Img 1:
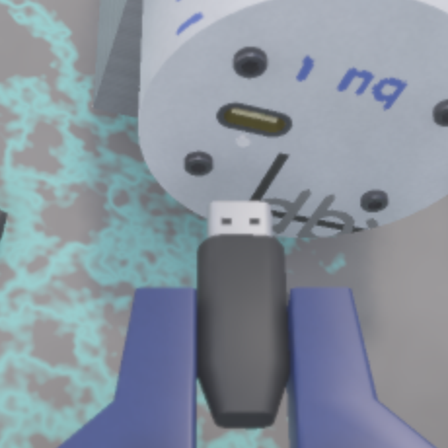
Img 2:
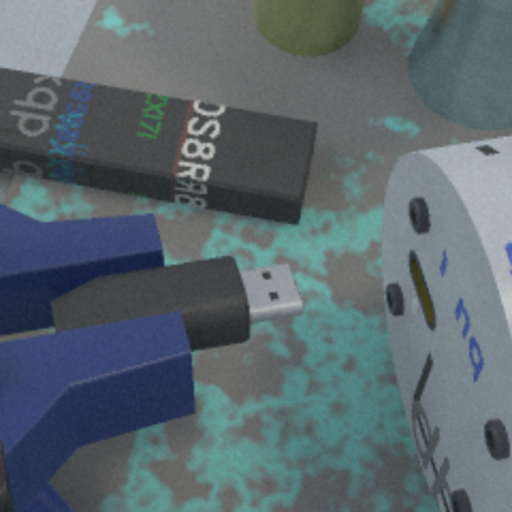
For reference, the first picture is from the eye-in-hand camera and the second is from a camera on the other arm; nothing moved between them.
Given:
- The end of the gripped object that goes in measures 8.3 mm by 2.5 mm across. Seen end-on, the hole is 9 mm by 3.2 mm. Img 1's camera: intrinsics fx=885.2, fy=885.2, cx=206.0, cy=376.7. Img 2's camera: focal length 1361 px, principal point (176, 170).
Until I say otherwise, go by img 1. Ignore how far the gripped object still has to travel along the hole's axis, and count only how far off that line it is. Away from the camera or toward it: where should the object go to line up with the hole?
Away from it
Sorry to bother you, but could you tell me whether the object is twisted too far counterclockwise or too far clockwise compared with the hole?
Counterclockwise
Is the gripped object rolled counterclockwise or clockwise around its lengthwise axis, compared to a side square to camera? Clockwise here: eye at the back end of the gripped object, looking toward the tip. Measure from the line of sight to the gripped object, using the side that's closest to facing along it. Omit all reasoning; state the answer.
clockwise
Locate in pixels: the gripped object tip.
(239, 205)
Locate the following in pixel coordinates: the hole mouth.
(254, 120)
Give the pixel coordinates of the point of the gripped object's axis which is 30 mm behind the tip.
(244, 418)
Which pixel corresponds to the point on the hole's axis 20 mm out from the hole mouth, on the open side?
(258, 241)
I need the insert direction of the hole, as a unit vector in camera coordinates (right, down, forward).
[0.00, -0.91, 0.42]
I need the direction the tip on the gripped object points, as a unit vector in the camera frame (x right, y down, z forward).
[0.00, -0.90, 0.43]
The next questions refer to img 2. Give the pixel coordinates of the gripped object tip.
(296, 288)
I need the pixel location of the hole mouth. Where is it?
(422, 290)
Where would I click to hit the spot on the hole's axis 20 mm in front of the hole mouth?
(266, 317)
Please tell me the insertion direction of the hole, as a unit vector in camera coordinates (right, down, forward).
[0.98, -0.16, 0.11]
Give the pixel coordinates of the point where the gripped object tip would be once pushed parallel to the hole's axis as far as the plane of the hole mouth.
(416, 267)
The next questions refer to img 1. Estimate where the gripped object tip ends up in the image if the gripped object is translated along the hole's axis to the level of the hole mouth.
(237, 112)
